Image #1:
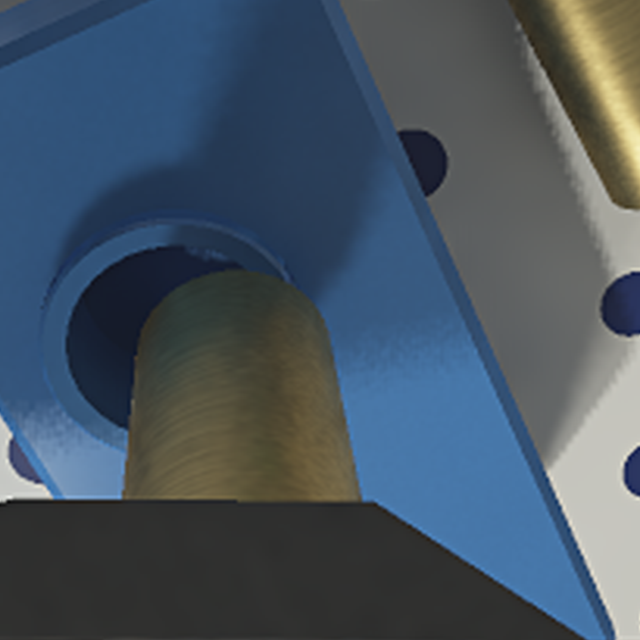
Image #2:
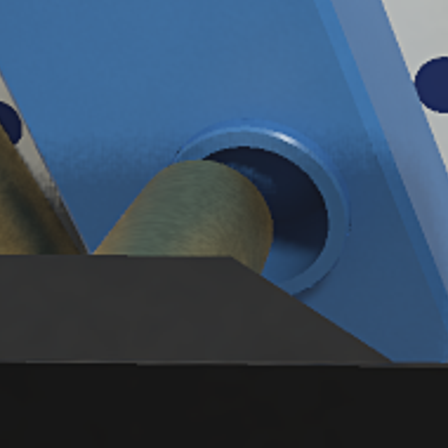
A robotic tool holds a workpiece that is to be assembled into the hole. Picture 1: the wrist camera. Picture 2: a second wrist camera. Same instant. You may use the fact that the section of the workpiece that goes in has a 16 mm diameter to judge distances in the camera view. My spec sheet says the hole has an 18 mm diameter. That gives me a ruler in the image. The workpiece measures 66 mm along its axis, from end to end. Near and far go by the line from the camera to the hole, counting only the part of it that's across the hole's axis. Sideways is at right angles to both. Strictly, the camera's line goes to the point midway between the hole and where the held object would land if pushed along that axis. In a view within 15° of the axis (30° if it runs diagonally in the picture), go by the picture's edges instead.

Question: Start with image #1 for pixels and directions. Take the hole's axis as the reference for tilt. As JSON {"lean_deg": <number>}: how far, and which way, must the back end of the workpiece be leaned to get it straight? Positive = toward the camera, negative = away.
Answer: {"lean_deg": 5}

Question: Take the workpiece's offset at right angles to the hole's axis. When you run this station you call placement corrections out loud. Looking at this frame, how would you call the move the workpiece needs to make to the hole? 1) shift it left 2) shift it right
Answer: 1

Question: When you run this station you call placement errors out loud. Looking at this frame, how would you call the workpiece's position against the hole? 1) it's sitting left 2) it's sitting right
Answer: 2

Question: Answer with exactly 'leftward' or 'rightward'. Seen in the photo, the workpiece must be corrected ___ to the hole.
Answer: leftward
